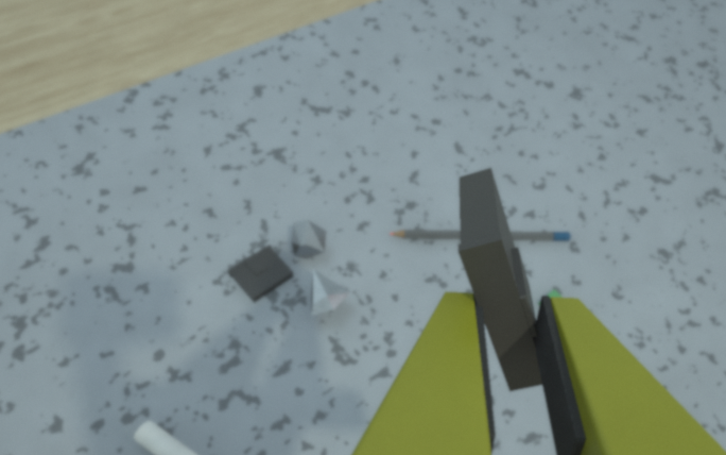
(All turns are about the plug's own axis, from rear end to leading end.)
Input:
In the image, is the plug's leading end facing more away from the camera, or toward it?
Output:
away
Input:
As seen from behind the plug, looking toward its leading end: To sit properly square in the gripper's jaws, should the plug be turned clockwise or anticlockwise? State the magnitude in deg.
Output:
clockwise, 22°
